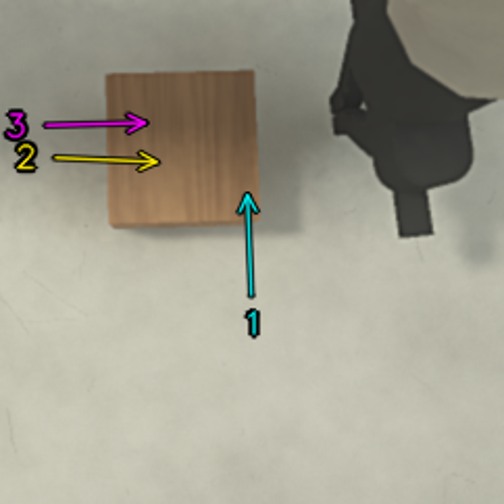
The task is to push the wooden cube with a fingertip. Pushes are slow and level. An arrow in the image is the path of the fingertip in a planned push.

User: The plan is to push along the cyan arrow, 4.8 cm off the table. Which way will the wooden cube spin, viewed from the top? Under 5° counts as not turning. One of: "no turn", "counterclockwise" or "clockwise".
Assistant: counterclockwise
